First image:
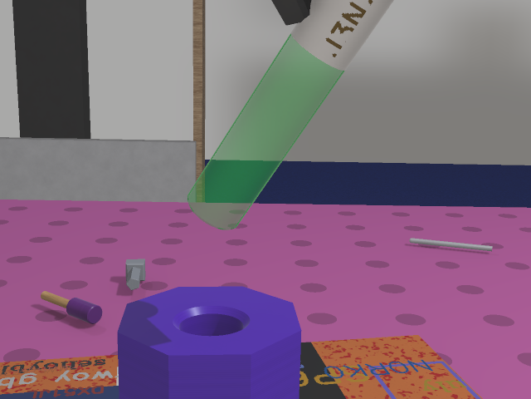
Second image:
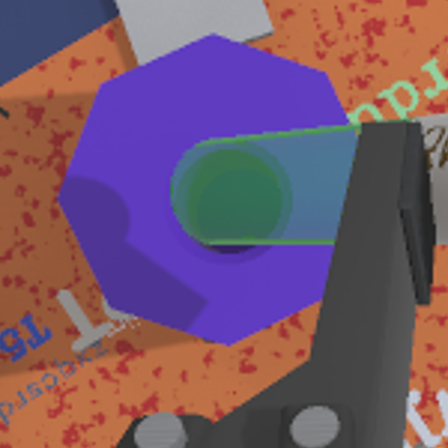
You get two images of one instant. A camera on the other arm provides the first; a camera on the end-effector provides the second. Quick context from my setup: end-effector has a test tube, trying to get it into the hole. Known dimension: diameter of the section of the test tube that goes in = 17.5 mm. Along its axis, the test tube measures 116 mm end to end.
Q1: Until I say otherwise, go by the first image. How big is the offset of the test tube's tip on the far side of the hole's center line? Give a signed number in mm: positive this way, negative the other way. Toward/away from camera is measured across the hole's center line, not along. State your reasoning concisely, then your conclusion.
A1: Tip at [211, 212], hole at [211, 320]
Gap along the axis ≈ 34.6 mm
Pushed straight in, it lands at [210, 320]
Its miss has a component of 0.4 px towards the camera
Scale that way ≈ 1.26 px/mm
Offset = 0.4 / 1.26 = 0.3 mm
Answer: -0.3

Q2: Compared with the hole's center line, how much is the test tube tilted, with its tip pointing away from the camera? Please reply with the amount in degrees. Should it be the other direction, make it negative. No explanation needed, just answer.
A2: 18

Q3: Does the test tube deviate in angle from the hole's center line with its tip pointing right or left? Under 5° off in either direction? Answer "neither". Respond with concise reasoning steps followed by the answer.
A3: Tip at [211, 212]
50 mm back along its center line: [303, 74]
If it were straight, that would be at [212, 40]
The difference has a component of 88.3 px right
At about 3.6 px/mm, that's 88.3 / 3.6 = 24.5 mm
Its rear end leans asin(24.5 / 50) = 29° that way, so its tip points left
Answer: Left
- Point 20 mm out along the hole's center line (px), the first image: [211, 258]
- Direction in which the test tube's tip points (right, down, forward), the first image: [-0.53, 0.75, 0.40]
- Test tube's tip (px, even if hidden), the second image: [215, 191]
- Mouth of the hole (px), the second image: [228, 200]
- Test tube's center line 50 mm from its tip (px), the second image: [399, 182]
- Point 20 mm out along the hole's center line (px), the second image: [221, 194]
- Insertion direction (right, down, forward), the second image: [-0.16, 0.11, 0.98]
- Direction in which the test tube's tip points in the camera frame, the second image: [-0.68, 0.07, 0.73]
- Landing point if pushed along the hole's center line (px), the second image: [228, 202]
